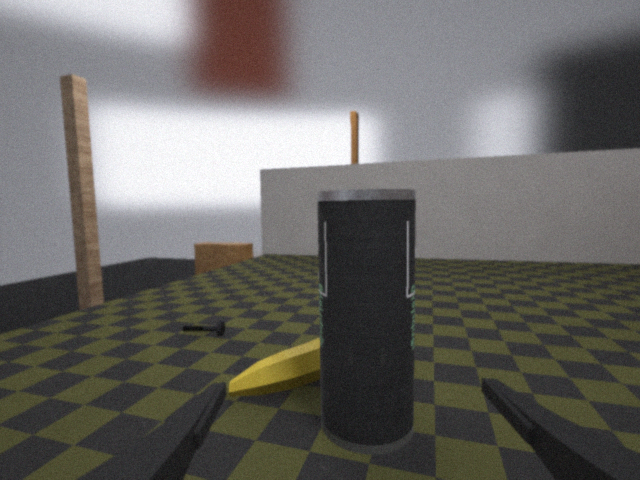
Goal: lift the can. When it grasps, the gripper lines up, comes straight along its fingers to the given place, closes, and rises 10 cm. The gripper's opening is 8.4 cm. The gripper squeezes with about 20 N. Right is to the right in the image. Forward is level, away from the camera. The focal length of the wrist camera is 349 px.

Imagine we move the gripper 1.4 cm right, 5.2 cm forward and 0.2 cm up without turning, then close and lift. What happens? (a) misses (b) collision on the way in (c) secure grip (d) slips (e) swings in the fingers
a

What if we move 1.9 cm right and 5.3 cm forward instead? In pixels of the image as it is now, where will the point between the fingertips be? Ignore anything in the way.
[382, 328]

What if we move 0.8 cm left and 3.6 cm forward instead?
[326, 343]
